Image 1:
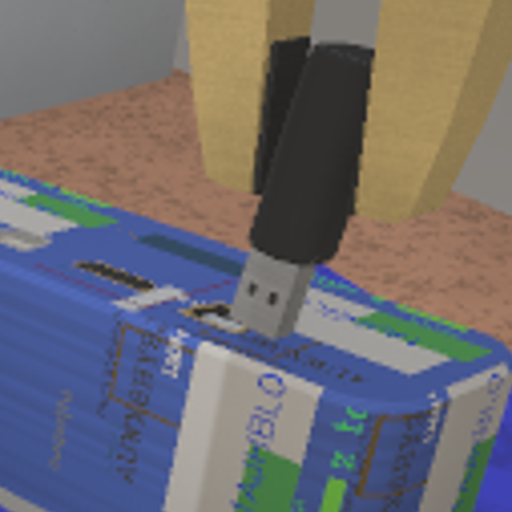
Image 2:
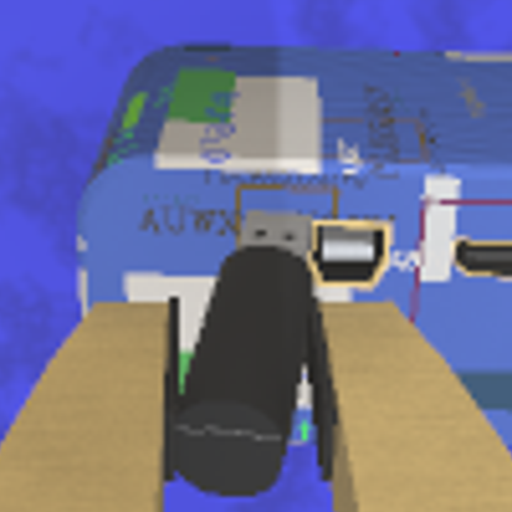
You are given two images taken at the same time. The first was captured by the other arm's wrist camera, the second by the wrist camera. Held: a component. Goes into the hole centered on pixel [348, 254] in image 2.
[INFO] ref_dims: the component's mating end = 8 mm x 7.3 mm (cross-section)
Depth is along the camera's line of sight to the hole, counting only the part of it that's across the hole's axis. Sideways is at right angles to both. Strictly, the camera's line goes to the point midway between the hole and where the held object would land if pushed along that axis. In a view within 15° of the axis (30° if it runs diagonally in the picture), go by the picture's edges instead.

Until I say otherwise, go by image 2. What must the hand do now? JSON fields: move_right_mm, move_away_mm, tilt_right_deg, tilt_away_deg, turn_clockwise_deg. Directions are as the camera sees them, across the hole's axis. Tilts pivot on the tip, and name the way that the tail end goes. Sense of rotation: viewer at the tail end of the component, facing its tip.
{"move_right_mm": 8.5, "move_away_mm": 3.8, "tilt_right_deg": 6, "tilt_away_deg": -1, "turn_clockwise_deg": 0}
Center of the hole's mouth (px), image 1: (225, 316)
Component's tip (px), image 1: (264, 325)
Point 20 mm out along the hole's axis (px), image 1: (252, 188)
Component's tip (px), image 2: (279, 237)
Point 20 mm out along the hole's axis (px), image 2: (352, 344)
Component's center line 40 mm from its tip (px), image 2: (227, 449)
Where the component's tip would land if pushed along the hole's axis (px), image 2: (280, 228)
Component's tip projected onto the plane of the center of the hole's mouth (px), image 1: (261, 339)

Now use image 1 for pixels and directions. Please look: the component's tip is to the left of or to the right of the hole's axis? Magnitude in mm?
Right, 6 mm
